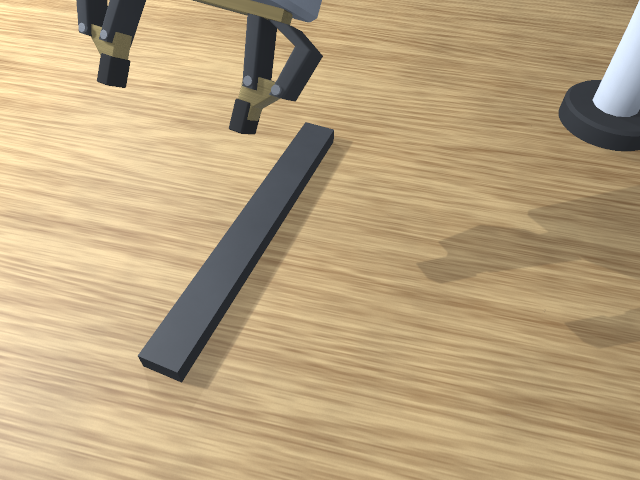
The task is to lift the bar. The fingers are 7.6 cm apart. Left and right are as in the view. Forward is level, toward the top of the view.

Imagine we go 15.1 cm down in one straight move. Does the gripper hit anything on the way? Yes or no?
Yes
